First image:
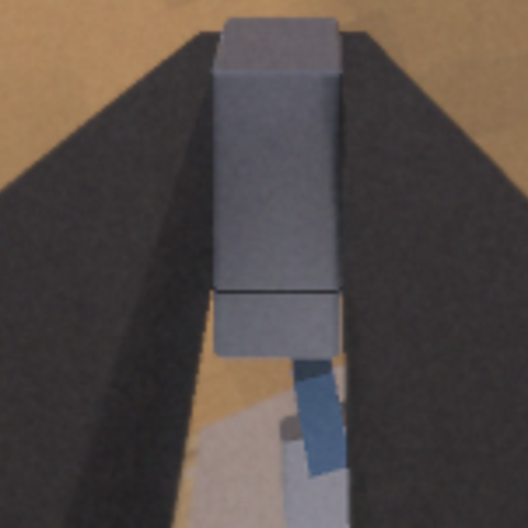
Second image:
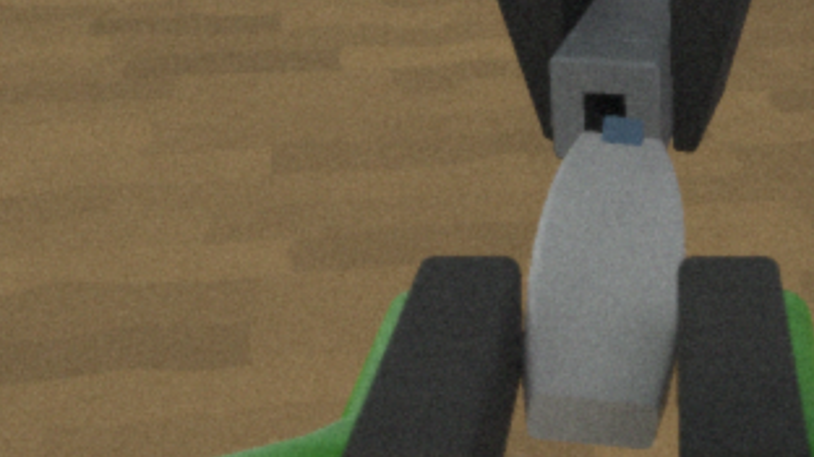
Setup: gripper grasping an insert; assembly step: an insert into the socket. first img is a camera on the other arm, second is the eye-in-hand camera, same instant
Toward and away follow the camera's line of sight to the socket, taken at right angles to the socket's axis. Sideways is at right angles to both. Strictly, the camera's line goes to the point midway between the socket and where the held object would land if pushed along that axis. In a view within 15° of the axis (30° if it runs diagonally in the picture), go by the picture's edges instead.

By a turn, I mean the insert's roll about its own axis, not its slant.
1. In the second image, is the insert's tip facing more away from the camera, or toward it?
away
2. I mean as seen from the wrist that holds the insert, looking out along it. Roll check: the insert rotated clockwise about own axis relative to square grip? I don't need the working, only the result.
yes
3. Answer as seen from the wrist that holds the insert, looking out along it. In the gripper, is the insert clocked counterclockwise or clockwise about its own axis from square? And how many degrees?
7° clockwise
